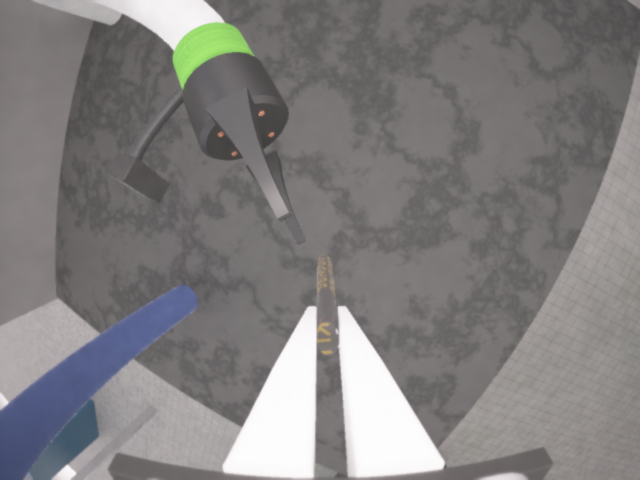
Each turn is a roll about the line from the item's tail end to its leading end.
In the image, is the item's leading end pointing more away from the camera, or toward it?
away
